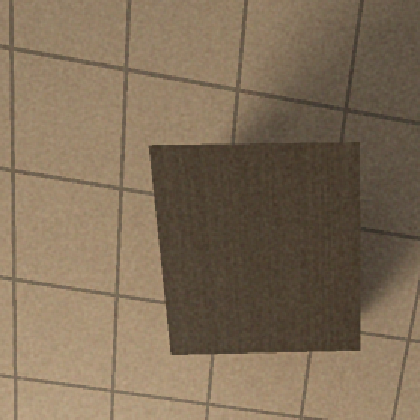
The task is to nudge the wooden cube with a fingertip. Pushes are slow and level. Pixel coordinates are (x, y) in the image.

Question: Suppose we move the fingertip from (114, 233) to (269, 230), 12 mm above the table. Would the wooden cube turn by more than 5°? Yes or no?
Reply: Yes
